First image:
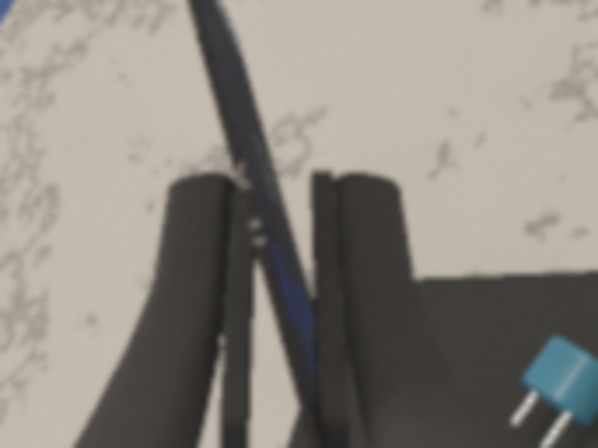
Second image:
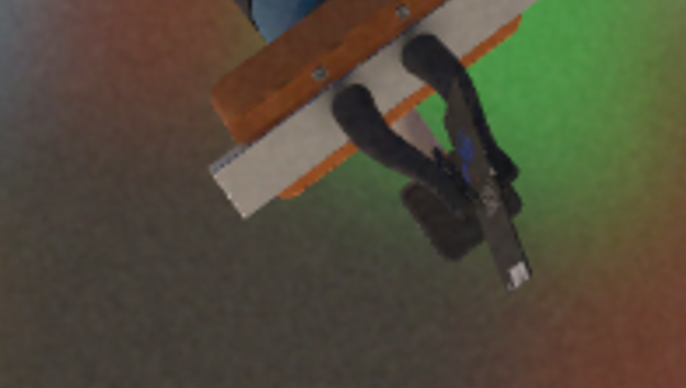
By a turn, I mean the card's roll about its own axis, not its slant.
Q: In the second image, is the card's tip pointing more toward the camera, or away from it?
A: toward

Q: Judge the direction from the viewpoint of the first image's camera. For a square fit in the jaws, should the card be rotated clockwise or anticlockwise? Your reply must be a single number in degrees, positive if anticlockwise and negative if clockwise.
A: -16
